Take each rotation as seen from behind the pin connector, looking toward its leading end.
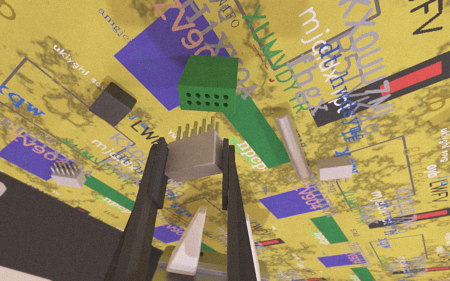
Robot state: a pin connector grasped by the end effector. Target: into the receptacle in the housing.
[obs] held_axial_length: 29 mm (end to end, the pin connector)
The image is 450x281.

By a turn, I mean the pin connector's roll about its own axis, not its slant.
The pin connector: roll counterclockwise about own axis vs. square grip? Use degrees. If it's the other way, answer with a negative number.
26

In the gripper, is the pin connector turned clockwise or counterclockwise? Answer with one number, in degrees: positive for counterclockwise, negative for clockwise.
26
